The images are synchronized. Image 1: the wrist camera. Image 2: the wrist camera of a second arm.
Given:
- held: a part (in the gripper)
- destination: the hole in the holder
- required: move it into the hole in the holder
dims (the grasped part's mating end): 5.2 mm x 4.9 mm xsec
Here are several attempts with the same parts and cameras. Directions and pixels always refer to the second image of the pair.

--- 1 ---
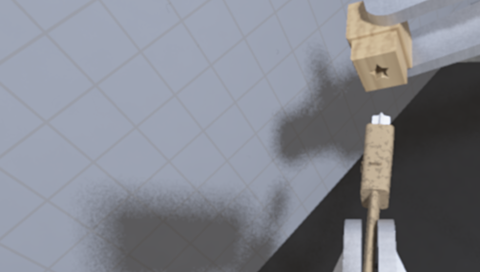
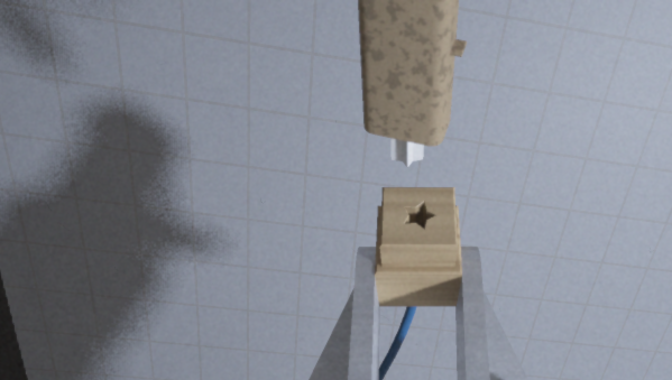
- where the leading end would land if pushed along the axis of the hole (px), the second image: [407, 215]

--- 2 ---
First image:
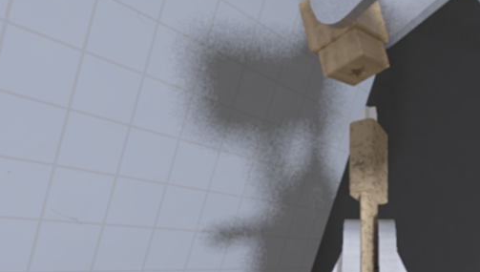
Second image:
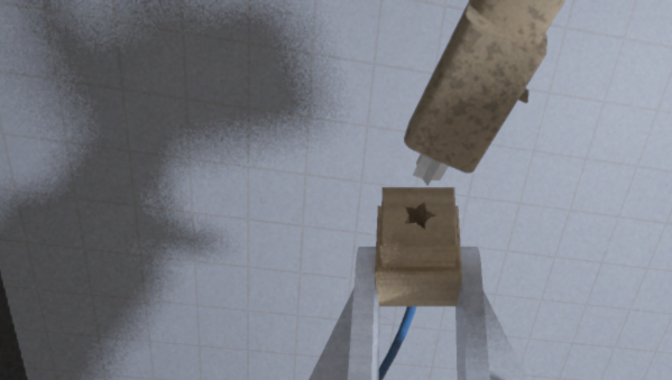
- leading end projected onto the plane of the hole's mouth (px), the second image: [424, 217]

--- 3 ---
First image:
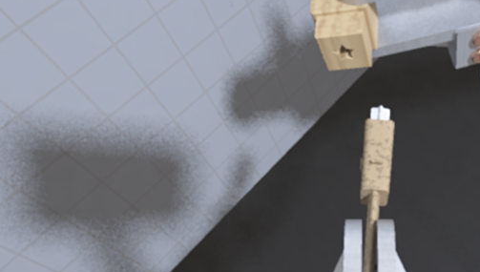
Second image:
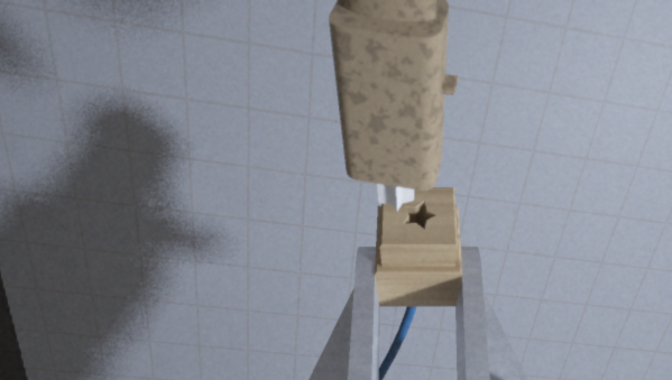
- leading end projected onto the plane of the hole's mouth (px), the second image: [399, 263]

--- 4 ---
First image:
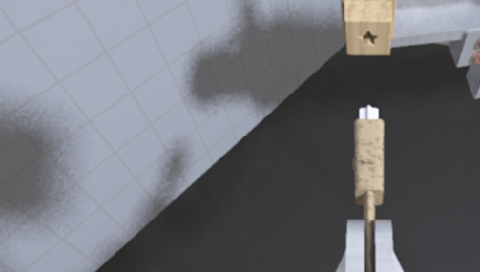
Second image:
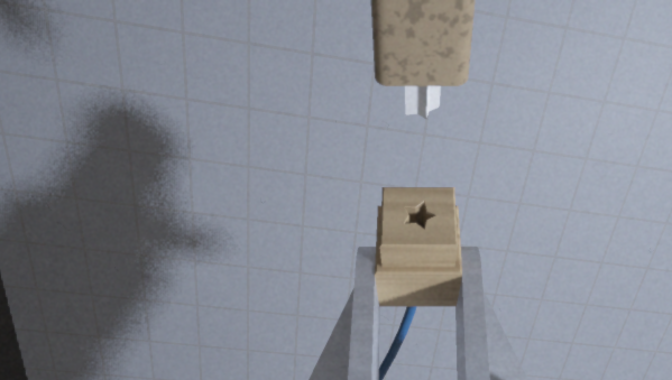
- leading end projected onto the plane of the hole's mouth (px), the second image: [418, 214]
